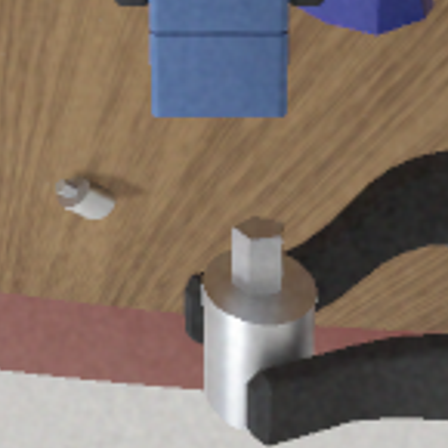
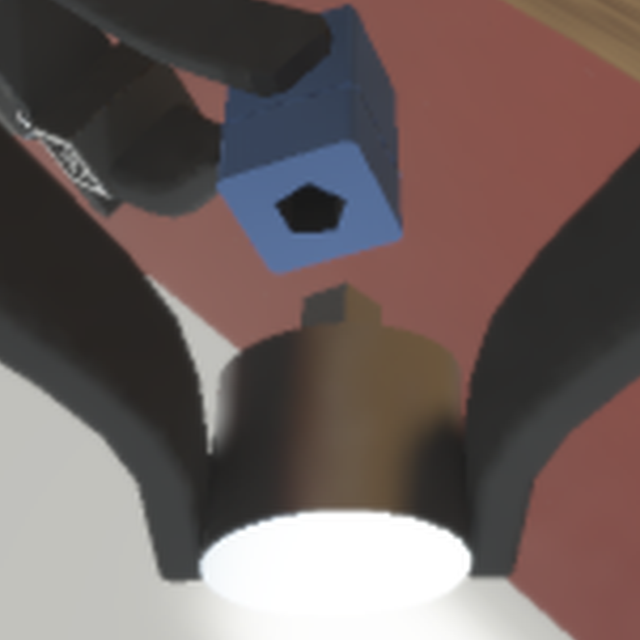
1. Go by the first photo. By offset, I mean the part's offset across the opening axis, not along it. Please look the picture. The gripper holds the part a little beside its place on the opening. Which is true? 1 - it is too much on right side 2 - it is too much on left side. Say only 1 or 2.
1
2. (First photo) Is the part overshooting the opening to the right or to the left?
right
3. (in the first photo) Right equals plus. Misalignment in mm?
6.5 mm
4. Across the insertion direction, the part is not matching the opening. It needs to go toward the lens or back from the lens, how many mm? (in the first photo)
Toward the lens, 6.9 mm.
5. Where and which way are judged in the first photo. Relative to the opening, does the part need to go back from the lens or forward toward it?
Forward toward the lens, 6.9 mm.
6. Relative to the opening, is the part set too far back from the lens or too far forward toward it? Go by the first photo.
Too far back from the lens, 6.9 mm.
